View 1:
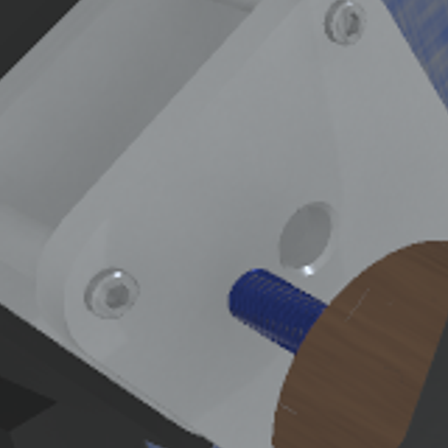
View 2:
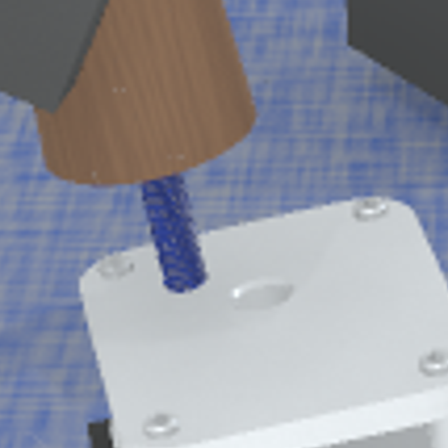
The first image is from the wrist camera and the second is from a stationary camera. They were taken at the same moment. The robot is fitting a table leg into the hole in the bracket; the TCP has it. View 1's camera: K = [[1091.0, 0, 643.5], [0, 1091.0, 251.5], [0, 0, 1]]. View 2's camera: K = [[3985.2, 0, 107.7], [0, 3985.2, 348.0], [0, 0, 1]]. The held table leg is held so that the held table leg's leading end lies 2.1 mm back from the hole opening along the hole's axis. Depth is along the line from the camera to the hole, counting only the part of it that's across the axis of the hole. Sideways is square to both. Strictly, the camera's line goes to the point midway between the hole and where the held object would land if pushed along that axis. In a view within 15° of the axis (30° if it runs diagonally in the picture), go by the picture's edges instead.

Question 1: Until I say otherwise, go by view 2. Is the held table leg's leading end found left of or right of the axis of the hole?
left

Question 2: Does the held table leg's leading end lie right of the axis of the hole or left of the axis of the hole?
left

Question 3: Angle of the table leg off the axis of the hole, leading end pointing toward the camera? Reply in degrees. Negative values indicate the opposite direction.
0.9

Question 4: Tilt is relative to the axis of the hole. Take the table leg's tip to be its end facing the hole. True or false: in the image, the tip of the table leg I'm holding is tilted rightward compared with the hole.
True

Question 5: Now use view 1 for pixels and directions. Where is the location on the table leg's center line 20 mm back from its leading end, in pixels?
(383, 372)

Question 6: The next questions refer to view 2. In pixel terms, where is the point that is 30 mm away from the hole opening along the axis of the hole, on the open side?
(222, 90)

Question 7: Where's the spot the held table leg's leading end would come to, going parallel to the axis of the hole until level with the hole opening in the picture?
(189, 296)

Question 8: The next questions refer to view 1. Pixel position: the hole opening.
(310, 239)

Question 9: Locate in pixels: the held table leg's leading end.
(250, 293)

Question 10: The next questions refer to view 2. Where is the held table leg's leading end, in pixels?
(186, 282)

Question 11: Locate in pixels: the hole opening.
(261, 294)

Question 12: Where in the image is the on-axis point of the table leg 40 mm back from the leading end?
(119, 10)

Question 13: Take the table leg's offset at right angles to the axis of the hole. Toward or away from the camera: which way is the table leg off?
Away from the camera

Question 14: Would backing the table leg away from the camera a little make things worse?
Yes

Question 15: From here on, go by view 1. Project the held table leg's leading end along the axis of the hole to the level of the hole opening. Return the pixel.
(237, 286)
